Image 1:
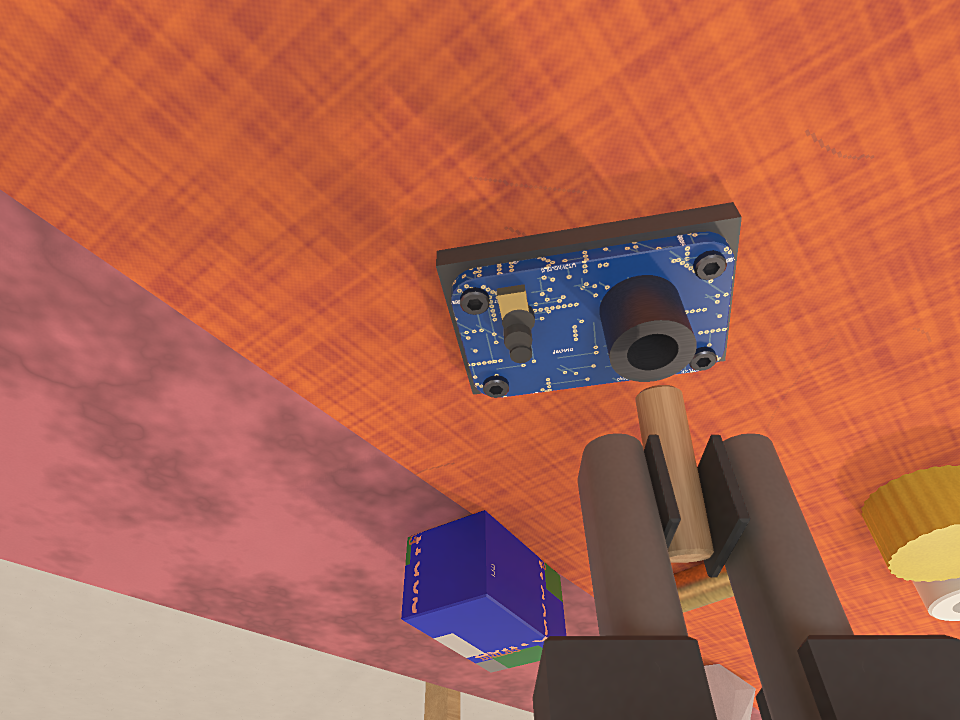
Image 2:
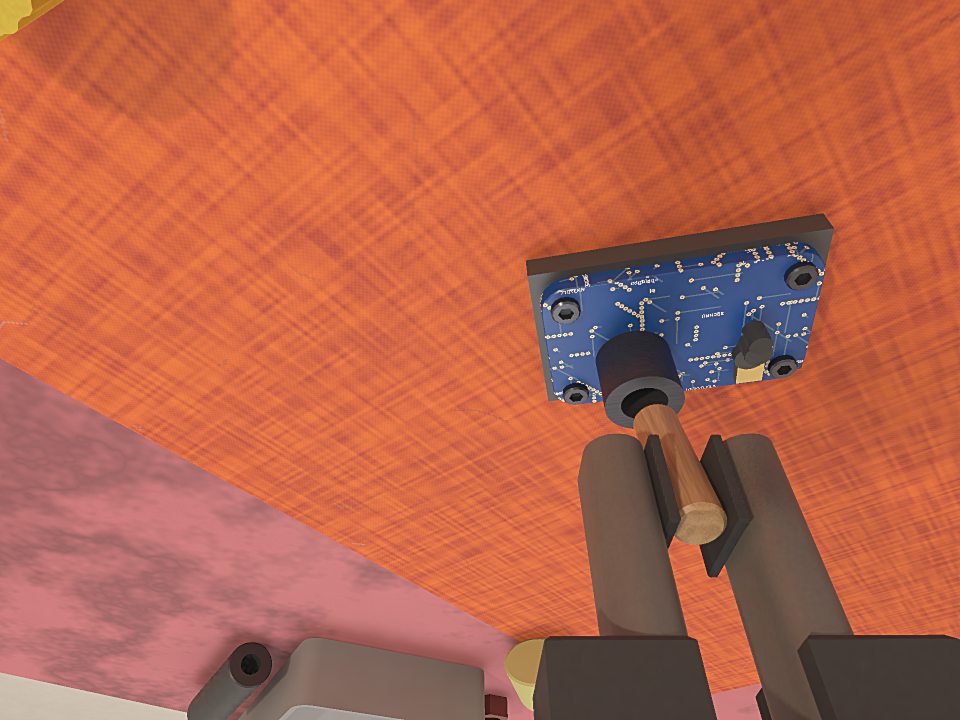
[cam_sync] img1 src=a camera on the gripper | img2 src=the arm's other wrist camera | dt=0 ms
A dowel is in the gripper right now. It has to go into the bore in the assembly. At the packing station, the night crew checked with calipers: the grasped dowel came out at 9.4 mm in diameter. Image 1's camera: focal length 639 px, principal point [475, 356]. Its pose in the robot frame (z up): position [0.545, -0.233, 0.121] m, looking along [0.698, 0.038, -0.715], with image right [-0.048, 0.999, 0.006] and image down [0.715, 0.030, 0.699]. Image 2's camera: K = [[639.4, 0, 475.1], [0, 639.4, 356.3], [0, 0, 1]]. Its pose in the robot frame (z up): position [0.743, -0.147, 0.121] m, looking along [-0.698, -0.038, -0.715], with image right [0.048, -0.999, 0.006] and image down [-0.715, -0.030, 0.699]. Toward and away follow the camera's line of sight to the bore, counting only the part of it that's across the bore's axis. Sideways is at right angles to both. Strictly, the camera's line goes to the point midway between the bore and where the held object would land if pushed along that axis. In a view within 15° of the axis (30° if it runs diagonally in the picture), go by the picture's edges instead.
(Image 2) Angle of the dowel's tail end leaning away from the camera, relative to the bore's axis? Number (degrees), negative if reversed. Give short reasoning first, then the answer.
If it were straight, the dowel would be seen about 52° from end-on
It's seen about 35° from end-on
Its tail end leans 52 - 35 = 17° nearer to the camera, so its tip points further from the camera
Final answer: -17
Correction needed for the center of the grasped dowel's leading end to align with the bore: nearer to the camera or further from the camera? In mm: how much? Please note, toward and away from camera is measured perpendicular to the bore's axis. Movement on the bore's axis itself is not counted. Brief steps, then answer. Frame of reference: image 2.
Image 2: tip at [654, 421], bore at [644, 403]
Image 1: tip at [657, 393], bore at [652, 352]
Let g be the gap along the axis, d the offset away from image 2's camera, and s the offset to the right in image 2
s ≈ 1.1 mm
In image 2 it looks 4.1 mm out along the axis: 0.77 g + 0.64 d = 4.1
In image 1 it looks 8.3 mm out along the axis: 0.72 g - 0.69 d - 0.03 s = 8.3
Solving: g = 8.2 mm, d = -3.5 mm
Final answer: further, 3.5 mm
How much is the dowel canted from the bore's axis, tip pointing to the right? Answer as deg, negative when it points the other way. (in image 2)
-5
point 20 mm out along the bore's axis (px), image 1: [674, 426]
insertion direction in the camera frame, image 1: [-0.01, -0.70, 0.72]
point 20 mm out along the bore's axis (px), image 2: [663, 477]
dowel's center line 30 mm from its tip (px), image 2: [695, 515]
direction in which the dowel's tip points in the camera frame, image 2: [0.02, -0.45, 0.89]
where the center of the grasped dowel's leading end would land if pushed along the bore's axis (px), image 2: [647, 392]
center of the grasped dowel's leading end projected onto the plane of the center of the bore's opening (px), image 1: [649, 364]
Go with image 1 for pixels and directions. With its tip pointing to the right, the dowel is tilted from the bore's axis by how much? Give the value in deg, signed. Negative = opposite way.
5
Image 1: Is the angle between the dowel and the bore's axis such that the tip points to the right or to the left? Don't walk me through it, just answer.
right
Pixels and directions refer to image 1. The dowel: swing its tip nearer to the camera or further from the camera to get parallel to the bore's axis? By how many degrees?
further, 17°
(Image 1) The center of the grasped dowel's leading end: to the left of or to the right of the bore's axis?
left
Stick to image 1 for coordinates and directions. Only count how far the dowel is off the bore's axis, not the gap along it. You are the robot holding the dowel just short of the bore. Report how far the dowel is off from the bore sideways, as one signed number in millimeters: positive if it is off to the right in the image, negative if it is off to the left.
-1.2 mm
